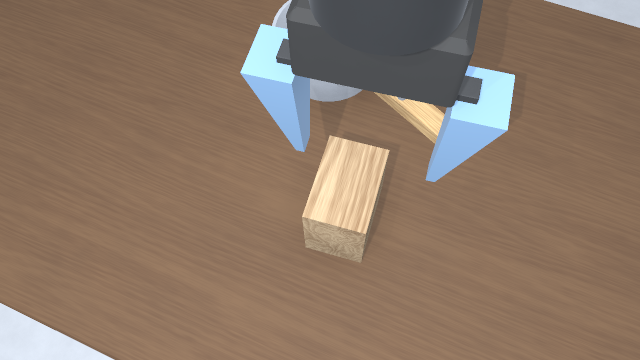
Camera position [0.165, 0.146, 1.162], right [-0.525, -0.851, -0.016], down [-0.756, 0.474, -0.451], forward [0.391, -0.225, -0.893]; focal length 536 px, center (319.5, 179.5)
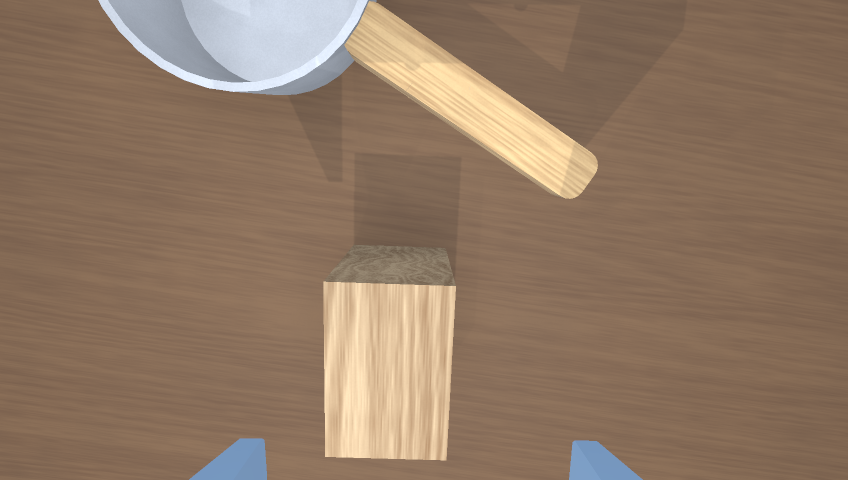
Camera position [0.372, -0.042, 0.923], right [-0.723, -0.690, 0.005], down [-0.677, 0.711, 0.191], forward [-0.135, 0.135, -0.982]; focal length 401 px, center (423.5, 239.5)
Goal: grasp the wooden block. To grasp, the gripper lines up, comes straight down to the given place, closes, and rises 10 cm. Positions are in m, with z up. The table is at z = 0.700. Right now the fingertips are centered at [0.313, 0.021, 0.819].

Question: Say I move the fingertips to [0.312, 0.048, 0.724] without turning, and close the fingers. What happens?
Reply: It's held firmly, and lifts cleanly.

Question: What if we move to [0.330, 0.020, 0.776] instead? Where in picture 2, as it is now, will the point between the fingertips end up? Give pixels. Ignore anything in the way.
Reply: [390, 350]

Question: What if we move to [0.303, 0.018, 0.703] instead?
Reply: [436, 321]

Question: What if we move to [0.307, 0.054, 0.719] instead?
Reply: [387, 371]

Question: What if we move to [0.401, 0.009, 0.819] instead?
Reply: [206, 225]

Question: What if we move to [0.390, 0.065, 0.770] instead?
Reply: [206, 325]

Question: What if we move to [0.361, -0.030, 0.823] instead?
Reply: [421, 224]
